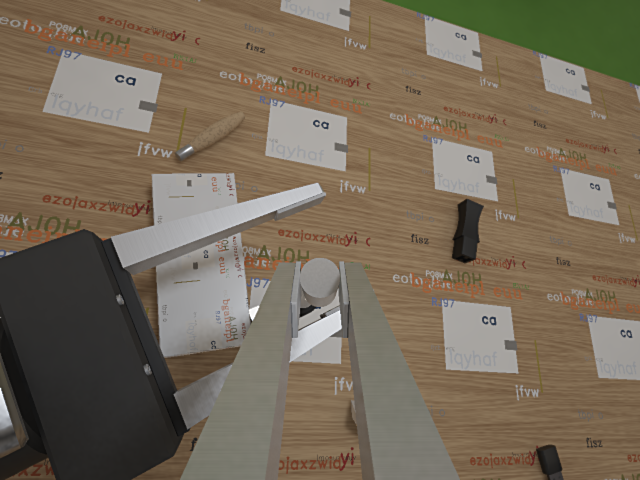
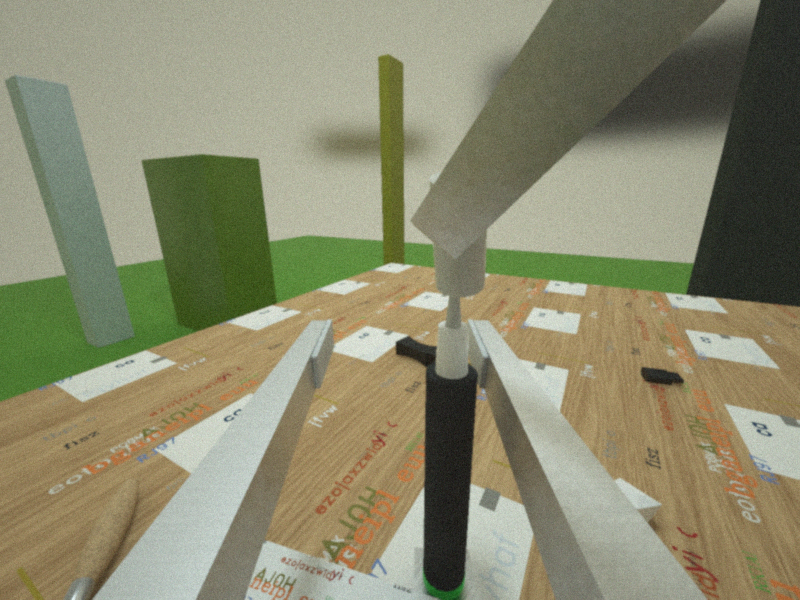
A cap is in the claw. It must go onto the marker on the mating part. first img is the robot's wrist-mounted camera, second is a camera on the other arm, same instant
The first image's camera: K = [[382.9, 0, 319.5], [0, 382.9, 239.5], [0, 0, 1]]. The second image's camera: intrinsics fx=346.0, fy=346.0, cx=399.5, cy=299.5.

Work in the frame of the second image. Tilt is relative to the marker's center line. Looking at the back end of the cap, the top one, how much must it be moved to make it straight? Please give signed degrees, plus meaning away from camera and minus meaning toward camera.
+17°

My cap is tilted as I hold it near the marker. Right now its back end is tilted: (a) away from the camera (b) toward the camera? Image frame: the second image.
b

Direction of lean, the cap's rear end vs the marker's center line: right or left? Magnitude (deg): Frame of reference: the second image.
left, 3°

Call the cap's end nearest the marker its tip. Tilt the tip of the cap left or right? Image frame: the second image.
Left
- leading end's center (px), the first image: (320, 290)
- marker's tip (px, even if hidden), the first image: (317, 288)
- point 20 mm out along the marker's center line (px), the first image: (331, 279)
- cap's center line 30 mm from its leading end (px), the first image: (320, 278)
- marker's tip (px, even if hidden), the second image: (454, 293)
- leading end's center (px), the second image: (459, 284)
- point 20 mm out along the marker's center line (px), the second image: (457, 229)
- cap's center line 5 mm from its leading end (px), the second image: (459, 270)
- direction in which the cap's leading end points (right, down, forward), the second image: [0.11, 0.82, 0.56]
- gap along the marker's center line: 3.1 mm
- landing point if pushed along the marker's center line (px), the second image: (459, 294)
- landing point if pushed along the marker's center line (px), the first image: (318, 291)
